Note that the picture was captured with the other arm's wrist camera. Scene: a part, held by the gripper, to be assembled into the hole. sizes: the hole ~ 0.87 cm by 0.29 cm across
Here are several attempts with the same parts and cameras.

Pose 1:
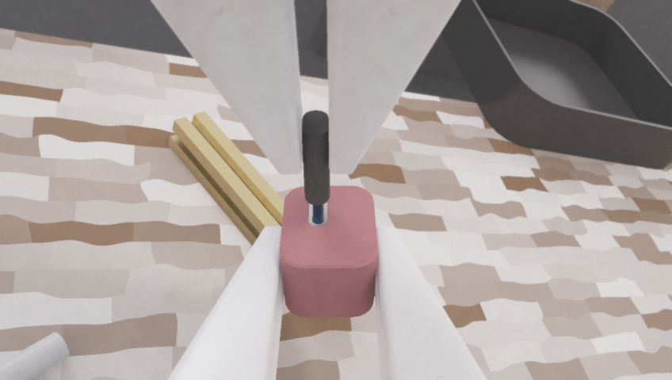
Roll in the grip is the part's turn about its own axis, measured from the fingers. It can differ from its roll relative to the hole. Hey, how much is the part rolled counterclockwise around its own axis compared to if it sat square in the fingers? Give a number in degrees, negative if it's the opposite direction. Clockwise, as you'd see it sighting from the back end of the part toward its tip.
0
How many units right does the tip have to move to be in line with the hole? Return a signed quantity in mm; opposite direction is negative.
0
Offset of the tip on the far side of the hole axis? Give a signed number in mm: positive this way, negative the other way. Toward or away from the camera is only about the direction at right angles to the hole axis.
0

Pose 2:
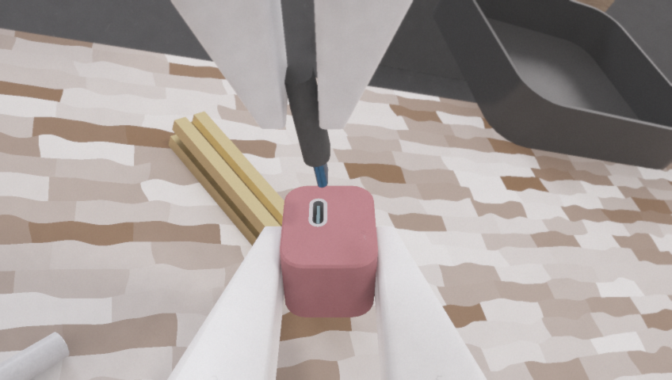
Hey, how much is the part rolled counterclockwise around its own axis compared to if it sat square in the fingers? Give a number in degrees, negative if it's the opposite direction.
0
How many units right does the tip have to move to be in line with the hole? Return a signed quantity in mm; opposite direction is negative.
-1
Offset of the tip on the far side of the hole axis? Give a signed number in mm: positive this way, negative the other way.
-2

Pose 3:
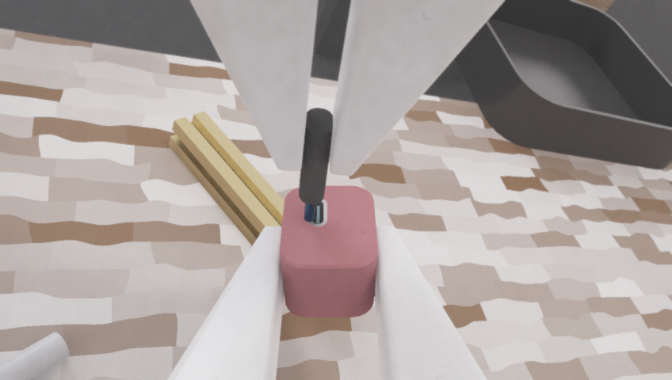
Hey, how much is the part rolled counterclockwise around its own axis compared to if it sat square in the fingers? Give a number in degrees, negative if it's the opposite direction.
0
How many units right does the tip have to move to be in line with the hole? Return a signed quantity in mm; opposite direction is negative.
2
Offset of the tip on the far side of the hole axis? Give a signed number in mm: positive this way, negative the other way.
-1

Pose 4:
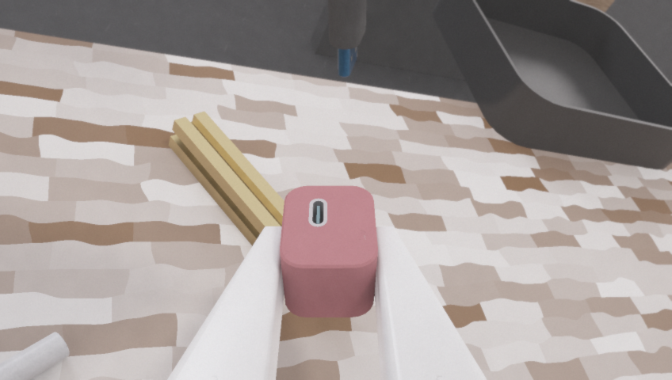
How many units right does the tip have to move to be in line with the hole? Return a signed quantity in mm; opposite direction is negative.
-7
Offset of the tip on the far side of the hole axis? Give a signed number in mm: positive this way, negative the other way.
0

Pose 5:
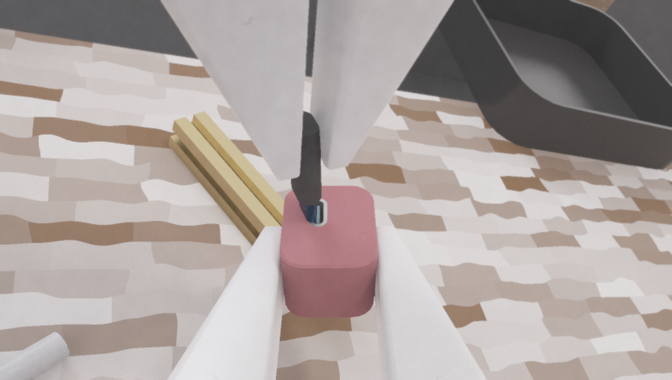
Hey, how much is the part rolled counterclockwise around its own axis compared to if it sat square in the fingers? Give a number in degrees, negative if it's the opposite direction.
2
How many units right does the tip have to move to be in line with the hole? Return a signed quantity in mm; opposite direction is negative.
3

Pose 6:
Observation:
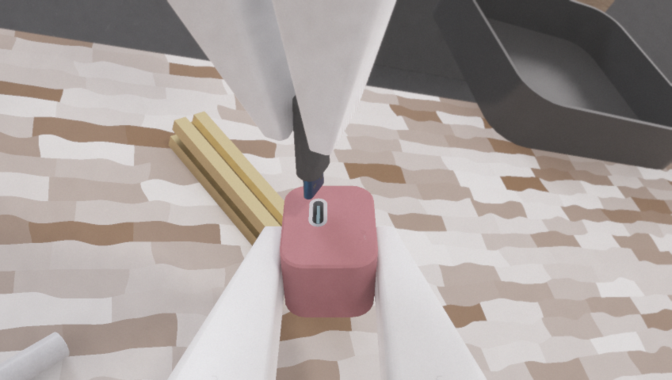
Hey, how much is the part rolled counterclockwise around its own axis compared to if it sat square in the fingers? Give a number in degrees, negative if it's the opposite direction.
0
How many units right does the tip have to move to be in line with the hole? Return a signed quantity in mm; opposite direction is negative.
1
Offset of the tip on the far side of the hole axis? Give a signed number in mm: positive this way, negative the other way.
1

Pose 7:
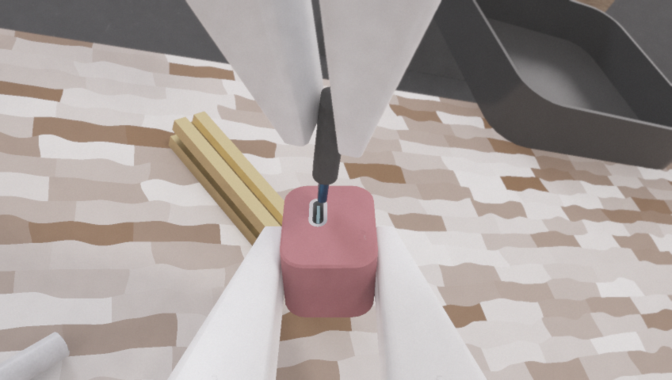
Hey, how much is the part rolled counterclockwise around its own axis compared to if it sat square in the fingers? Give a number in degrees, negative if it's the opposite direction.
17
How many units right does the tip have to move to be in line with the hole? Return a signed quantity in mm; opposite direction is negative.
-1
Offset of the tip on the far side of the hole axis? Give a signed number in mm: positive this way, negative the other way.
1

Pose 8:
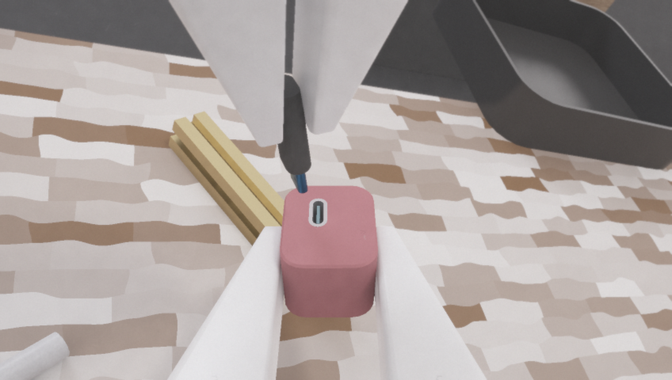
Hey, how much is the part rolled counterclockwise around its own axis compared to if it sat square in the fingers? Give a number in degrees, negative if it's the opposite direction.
0
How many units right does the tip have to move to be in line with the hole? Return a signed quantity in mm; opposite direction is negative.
4
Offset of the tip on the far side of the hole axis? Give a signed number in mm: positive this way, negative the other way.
0
